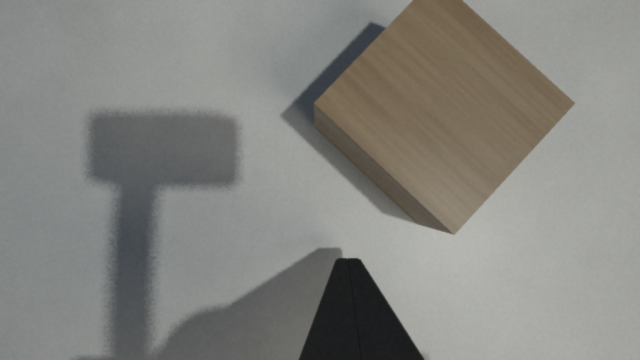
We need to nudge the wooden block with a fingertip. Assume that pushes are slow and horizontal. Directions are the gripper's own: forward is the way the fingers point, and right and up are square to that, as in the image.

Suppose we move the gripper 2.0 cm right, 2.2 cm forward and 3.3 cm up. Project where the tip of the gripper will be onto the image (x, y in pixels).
(403, 146)

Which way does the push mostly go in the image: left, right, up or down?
up

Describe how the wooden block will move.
It slides along with almost no turn.
